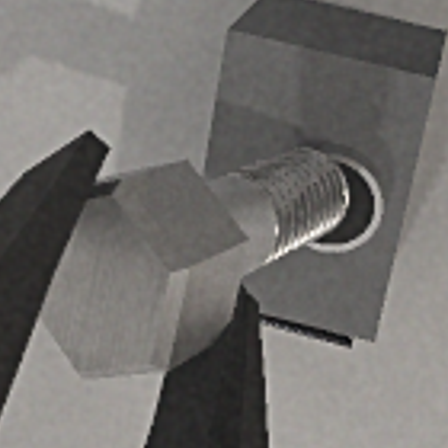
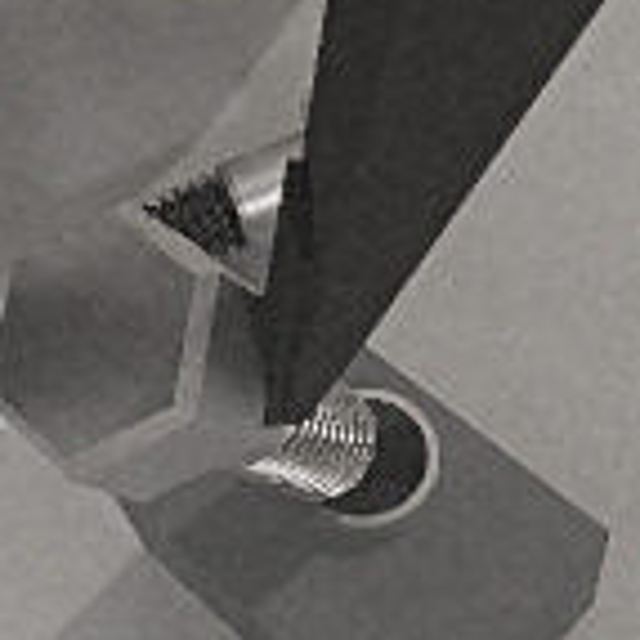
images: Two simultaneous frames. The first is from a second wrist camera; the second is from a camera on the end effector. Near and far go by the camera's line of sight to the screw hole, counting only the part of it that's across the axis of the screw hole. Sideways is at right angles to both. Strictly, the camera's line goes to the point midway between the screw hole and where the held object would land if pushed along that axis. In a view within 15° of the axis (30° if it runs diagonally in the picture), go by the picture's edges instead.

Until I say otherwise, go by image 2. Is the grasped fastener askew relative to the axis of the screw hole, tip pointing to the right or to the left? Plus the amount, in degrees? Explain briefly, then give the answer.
Tip at (322, 441)
50 mm back along its center line: (170, 371)
If it were straight, that would be at (285, 291)
The difference has a component of 129.9 px to the left
At about 7.53 px/mm, that's 129.9 / 7.53 = 17.3 mm
Its rear end leans asin(17.3 / 50) = 20° that way, so its tip points to the right
Answer: right, 20°
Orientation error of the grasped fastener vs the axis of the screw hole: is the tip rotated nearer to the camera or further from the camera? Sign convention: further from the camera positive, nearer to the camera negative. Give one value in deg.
8
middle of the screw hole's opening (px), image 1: (328, 203)
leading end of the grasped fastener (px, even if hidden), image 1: (311, 190)
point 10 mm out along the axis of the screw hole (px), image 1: (320, 223)
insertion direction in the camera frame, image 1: [0.13, -0.27, 0.96]
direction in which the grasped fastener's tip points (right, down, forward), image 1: [0.44, -0.07, 0.90]
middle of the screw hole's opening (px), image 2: (362, 456)
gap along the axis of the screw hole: 5.6 mm
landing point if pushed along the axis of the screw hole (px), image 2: (325, 454)
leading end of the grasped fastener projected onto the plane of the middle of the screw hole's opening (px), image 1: (316, 180)
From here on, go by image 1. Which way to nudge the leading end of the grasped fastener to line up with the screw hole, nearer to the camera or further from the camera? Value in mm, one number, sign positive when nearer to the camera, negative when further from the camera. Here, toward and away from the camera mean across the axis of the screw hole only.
-4.0
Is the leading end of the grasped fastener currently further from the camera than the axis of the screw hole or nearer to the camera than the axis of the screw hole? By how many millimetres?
nearer, 4.0 mm
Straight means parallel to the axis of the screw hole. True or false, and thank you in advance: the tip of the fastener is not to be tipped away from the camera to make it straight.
True
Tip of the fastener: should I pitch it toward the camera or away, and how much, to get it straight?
Toward, 2°
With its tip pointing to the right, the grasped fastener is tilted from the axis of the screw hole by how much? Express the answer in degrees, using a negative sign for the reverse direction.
21
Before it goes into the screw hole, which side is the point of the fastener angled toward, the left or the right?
It's angled toward the right.
